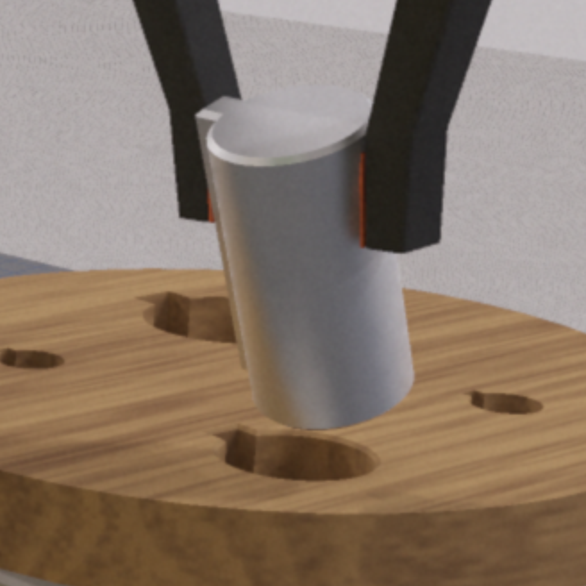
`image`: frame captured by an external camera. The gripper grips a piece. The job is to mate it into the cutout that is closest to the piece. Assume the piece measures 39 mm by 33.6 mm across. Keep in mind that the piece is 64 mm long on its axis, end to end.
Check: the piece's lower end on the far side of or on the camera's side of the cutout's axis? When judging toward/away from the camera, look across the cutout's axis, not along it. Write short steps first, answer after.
Bottom at (333, 389), cutout at (295, 454)
Gap along the axis ≈ 20.1 mm
Pushed straight in, it lands at (324, 479)
Its miss has a component of 22.0 px towards the camera
Scale that way ≈ 1.41 px/mm
Offset = 22.0 / 1.41 = 15.6 mm
Answer: Camera's side
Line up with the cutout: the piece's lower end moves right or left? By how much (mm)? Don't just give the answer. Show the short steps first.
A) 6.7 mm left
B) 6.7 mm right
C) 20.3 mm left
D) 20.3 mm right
Bottom at (333, 389), cutout at (295, 454)
Gap along the axis ≈ 20.1 mm
Pushed straight in, it lands at (324, 479)
Its miss has a component of 31.2 px right
Scale that way ≈ 4.69 px/mm
Offset = 31.2 / 4.69 = 6.7 mm
Answer: A
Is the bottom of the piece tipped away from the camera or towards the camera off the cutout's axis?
Away
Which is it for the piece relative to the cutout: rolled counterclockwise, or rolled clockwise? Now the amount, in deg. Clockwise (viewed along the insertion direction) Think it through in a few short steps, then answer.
Across its bottom, its midline runs from (284, 425) to (381, 355)
Matched to the cutout, that would run from (283, 424) to (382, 355)
So it's rolled about 1° counterclockwise
Answer: Counterclockwise, 1°
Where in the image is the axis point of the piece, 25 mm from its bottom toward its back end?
(317, 288)
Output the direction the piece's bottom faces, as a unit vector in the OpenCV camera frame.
[0.26, 0.82, 0.51]
